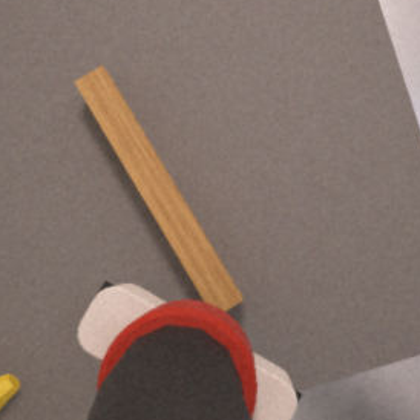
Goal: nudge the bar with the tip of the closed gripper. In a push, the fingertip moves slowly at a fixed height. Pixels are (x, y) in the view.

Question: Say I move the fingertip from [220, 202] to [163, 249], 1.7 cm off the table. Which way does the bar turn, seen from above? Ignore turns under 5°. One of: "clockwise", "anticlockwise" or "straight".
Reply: clockwise
